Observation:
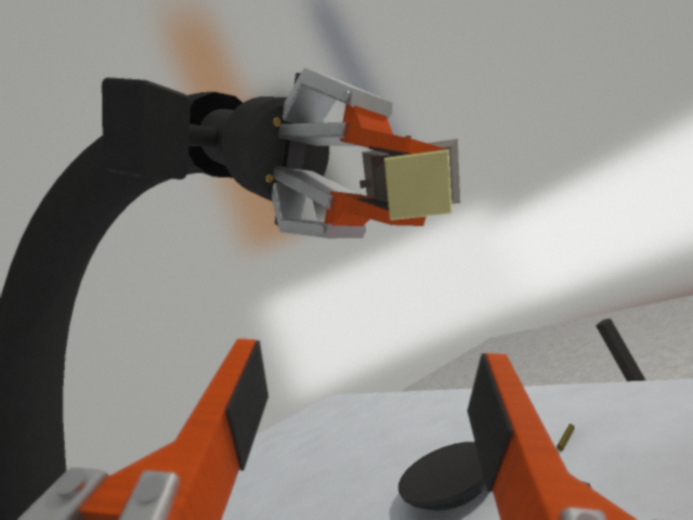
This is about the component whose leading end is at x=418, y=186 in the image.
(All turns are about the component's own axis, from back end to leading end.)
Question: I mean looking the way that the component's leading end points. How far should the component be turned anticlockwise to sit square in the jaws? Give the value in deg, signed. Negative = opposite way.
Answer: 18.6

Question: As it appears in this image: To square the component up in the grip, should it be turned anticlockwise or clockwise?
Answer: Clockwise

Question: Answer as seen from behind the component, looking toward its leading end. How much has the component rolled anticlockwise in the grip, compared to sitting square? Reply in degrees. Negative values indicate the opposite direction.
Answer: -18.6
